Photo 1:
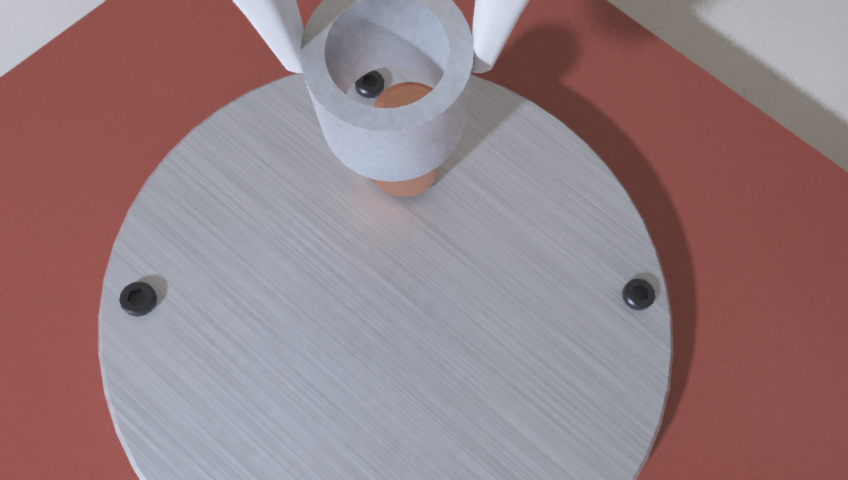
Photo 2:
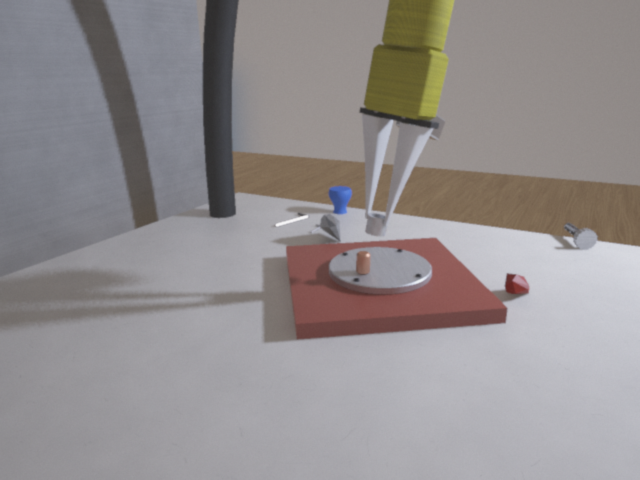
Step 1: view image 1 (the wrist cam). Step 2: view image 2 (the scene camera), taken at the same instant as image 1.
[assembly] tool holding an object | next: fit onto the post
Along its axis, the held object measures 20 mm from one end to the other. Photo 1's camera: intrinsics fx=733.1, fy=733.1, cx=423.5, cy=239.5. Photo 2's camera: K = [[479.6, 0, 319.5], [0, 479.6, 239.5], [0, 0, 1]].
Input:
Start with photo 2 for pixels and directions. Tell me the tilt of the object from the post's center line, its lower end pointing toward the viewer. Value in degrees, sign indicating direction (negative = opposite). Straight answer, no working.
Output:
2

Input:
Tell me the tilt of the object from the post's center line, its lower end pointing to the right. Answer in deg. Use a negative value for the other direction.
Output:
-10

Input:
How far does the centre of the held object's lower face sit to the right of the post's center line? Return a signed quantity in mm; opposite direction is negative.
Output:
12.7

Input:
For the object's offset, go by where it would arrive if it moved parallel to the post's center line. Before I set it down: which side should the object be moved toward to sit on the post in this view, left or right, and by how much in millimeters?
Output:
Left, 12.7 millimeters

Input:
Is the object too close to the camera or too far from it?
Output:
Too far
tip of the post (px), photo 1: [413, 110]
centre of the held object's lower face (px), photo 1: [393, 113]
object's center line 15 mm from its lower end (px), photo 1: [388, 68]
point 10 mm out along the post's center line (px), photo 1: [419, 81]
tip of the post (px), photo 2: [363, 252]
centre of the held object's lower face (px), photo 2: [375, 233]
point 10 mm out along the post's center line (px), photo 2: [363, 244]
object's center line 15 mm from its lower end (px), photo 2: [377, 220]
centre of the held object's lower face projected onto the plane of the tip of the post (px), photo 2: [374, 250]
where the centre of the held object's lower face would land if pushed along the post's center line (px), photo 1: [384, 173]
